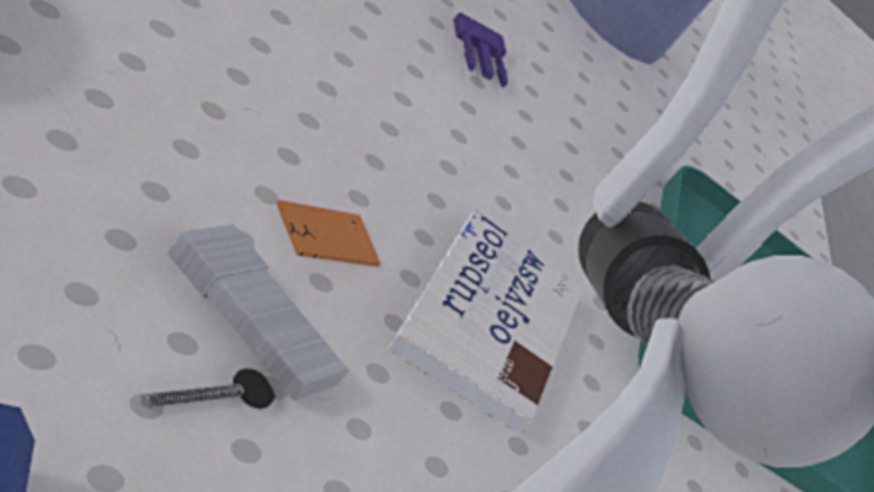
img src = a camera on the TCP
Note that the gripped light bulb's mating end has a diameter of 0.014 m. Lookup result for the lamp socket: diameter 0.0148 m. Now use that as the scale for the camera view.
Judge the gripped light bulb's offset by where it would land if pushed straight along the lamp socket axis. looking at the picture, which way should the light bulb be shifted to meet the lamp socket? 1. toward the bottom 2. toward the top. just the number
2
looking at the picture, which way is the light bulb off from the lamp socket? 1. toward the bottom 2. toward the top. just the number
1
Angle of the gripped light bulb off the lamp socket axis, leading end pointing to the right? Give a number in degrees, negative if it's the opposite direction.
-21
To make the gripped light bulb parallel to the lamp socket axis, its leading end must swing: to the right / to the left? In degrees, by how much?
21° right
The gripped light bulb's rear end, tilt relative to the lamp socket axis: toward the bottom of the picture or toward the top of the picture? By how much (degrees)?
0°
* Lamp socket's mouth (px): [658, 288]
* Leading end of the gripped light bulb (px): [662, 305]
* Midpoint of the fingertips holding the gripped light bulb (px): [787, 353]
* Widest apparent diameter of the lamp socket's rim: 90 px
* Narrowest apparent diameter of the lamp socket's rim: 84 px
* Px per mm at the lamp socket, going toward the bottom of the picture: 5.8
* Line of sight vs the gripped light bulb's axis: 38°
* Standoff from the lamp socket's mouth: 2.4 mm
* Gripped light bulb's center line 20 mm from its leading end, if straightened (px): [694, 350]
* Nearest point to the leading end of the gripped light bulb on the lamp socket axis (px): [661, 293]
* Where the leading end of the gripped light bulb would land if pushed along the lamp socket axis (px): [658, 300]
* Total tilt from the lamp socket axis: 21°
